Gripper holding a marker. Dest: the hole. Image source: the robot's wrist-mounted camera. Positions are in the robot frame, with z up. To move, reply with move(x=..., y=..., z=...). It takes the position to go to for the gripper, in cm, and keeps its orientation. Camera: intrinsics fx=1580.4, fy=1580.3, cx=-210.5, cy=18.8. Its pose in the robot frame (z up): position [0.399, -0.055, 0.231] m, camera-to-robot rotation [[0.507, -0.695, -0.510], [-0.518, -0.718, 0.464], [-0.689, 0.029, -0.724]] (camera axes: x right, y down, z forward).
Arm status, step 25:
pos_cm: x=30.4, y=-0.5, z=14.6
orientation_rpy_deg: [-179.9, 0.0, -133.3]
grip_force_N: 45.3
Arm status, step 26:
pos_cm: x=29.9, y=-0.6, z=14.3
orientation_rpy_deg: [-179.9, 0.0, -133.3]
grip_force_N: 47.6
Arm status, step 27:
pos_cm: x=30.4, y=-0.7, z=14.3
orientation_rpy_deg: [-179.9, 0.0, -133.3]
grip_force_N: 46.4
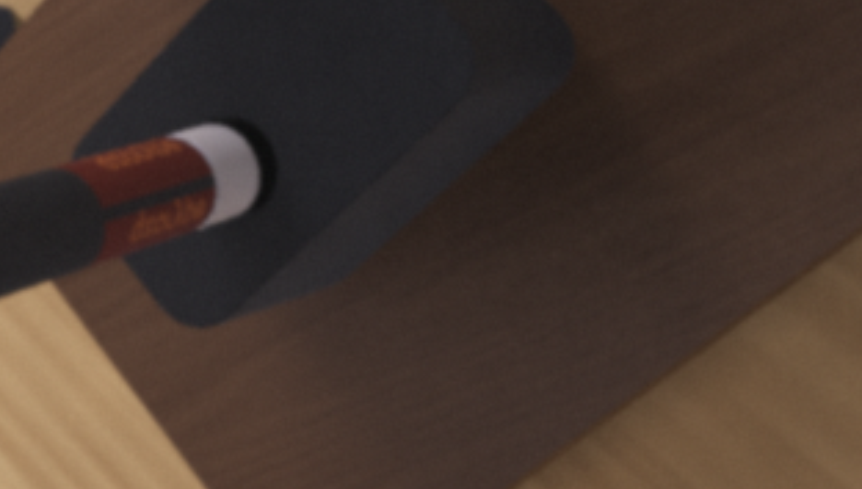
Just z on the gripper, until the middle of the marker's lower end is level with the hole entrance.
move(x=30.4, y=-0.7, z=14.0)
